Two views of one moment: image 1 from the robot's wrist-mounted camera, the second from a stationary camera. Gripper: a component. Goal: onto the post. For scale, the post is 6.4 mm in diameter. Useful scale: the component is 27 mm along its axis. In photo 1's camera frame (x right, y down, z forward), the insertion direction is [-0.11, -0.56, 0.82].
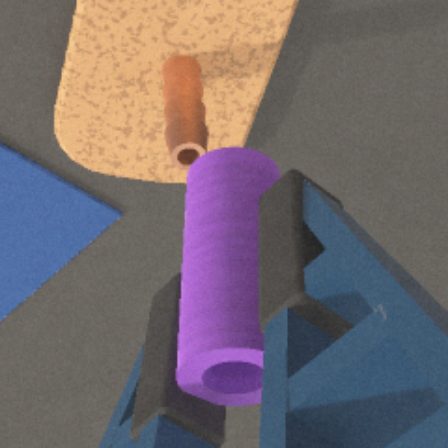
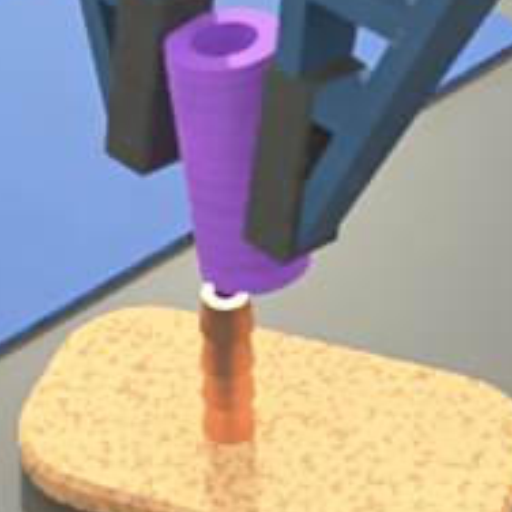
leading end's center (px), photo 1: [233, 177]
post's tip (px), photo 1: [188, 156]
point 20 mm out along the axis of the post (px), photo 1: [197, 268]
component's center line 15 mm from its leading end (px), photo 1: [234, 278]
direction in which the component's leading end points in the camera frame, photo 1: [-0.01, -0.65, 0.76]
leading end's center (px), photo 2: [255, 264]
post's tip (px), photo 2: [225, 292]
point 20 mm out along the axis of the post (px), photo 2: [222, 146]
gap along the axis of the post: 8.8 mm
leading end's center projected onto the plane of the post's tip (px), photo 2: [256, 326]
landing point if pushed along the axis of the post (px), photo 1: [227, 133]
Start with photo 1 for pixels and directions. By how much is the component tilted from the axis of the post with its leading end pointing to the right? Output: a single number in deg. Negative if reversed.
+6
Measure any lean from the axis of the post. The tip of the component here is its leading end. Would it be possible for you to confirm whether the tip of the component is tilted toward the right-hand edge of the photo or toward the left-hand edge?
It is tilted toward the right-hand edge.
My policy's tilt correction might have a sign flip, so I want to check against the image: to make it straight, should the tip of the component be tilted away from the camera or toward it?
The tip should be tilted away from the camera.
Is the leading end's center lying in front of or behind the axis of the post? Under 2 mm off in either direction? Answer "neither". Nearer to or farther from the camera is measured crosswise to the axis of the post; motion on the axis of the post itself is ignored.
in front
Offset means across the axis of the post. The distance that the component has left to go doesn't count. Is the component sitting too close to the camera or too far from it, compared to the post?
Too close
